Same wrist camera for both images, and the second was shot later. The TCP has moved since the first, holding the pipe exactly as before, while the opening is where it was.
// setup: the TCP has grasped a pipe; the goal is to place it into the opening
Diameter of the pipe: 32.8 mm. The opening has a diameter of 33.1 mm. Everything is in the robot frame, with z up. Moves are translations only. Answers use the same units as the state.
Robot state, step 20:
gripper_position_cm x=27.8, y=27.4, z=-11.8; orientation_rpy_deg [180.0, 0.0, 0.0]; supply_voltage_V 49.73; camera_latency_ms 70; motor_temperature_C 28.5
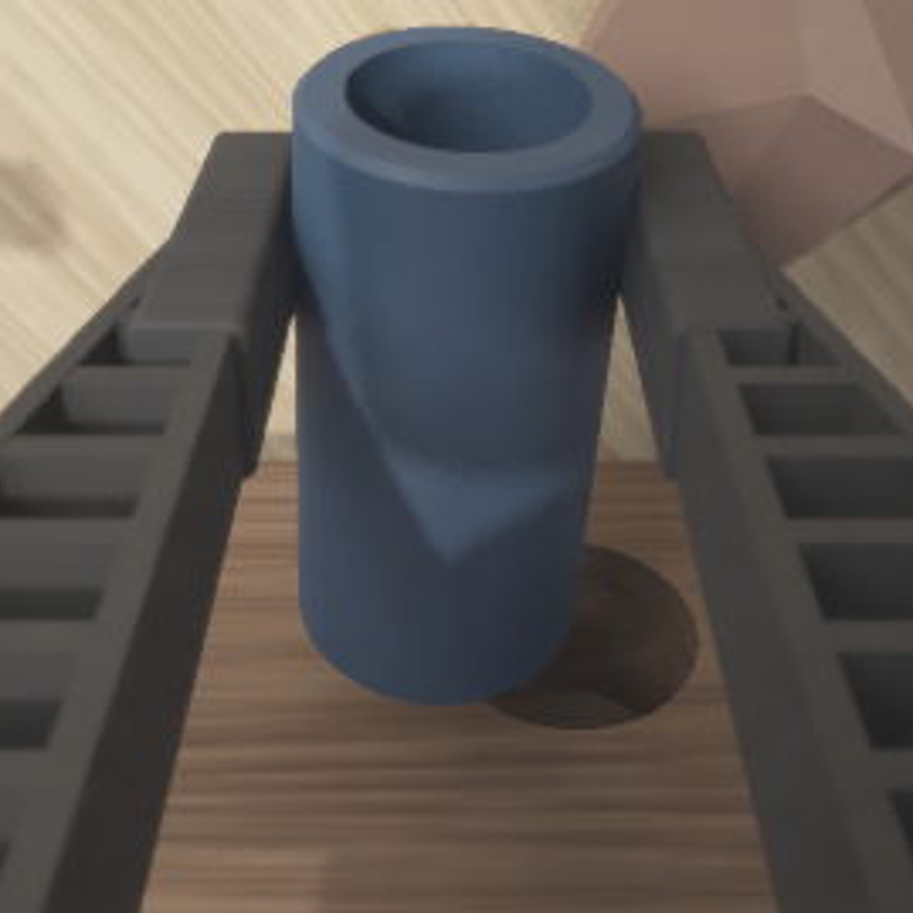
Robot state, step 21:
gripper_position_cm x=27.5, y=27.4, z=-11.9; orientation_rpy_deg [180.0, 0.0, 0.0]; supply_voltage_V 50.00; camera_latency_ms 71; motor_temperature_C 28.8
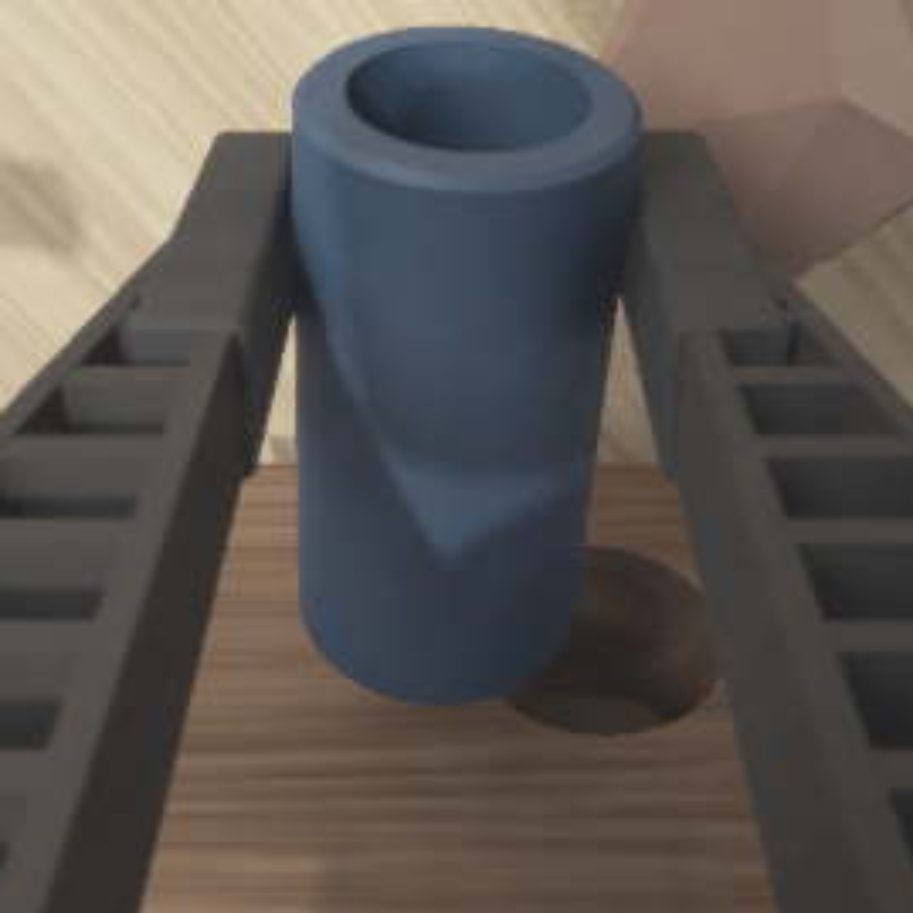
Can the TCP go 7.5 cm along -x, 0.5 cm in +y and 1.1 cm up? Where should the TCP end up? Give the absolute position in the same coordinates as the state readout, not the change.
x=20.0, y=27.9, z=-10.8

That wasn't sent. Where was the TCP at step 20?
x=27.8, y=27.4, z=-11.8

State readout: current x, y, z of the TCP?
x=27.5, y=27.4, z=-11.9
